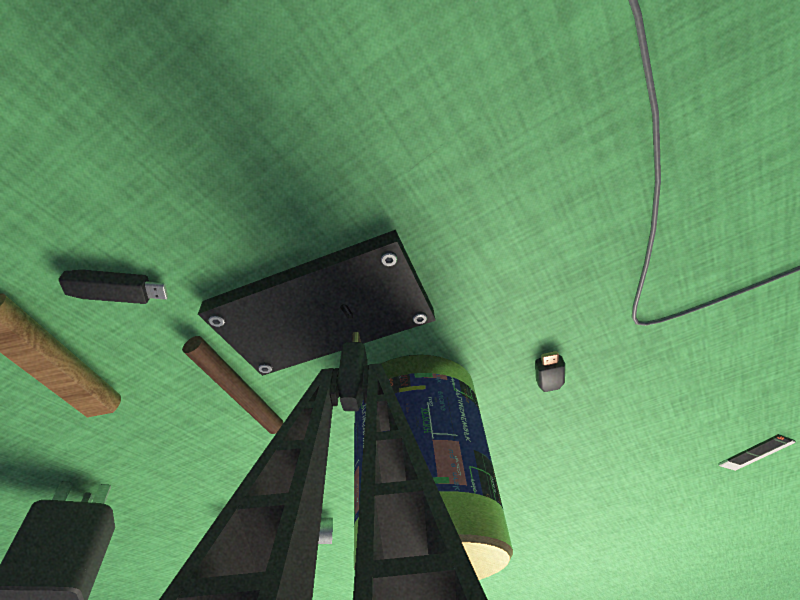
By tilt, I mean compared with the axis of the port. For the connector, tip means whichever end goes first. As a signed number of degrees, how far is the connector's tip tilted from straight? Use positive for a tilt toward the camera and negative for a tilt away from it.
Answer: +4°

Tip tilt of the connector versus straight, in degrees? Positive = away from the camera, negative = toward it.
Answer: -4°

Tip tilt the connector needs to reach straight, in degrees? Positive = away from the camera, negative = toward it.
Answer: +4°

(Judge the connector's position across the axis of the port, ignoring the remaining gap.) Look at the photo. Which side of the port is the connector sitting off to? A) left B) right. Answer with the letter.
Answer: B

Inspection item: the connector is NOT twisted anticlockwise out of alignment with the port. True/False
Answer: True

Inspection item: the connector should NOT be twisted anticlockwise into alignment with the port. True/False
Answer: False

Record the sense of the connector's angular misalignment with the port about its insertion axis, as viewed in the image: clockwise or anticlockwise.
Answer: clockwise

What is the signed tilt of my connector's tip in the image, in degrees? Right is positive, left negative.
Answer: 5°
